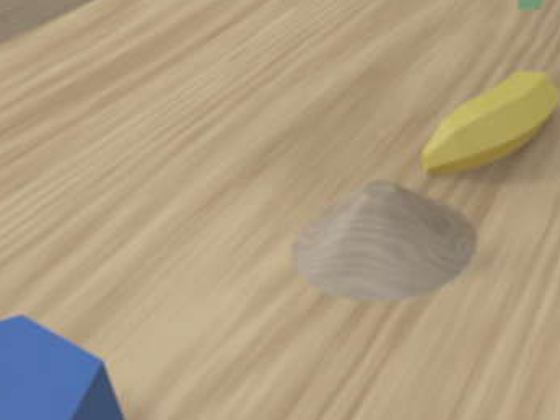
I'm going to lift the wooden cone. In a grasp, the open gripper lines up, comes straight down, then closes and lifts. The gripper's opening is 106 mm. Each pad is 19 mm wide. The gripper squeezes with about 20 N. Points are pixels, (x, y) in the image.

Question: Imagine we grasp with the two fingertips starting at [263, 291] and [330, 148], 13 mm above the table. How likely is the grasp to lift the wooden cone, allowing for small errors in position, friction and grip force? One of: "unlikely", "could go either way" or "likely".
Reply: unlikely
